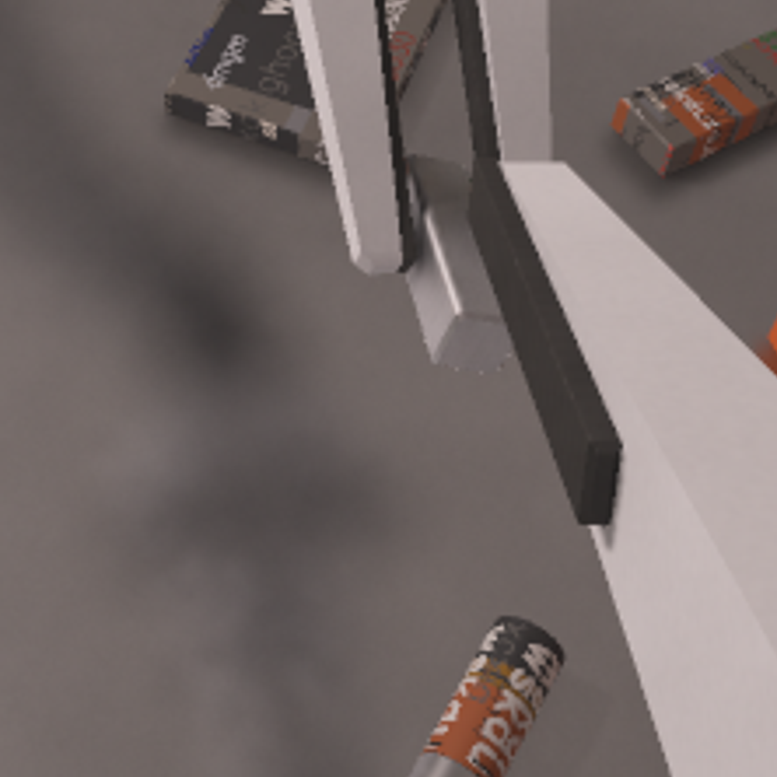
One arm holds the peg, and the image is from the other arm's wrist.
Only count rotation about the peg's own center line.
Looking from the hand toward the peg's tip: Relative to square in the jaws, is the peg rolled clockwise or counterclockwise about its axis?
counterclockwise

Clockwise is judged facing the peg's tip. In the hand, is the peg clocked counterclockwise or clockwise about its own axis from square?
clockwise

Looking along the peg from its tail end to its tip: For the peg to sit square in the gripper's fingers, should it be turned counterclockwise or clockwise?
clockwise

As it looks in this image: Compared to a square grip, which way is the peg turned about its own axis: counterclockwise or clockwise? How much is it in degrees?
17° clockwise
